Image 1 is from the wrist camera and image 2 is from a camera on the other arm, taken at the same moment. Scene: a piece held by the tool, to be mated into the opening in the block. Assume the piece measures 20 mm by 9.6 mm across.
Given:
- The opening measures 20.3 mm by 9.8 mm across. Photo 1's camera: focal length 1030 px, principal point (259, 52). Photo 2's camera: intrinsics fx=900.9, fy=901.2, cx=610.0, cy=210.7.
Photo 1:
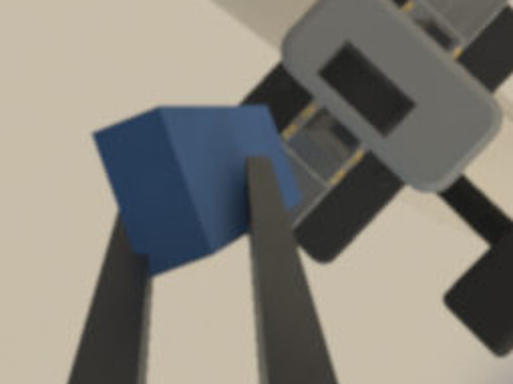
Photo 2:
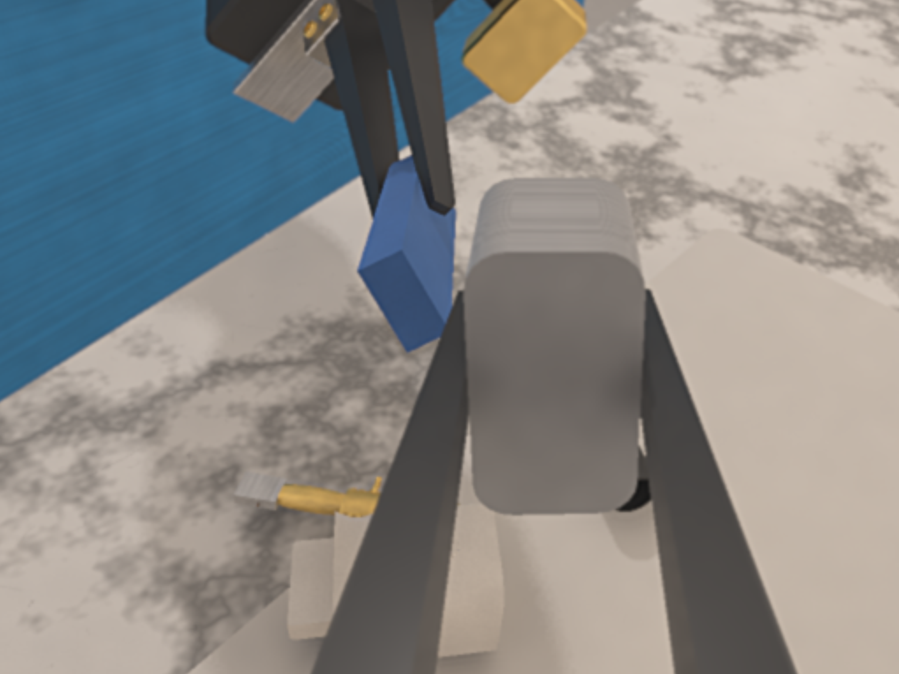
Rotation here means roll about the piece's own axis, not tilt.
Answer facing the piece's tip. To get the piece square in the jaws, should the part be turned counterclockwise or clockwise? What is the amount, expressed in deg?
counterclockwise, 21°
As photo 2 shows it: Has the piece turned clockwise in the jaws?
yes
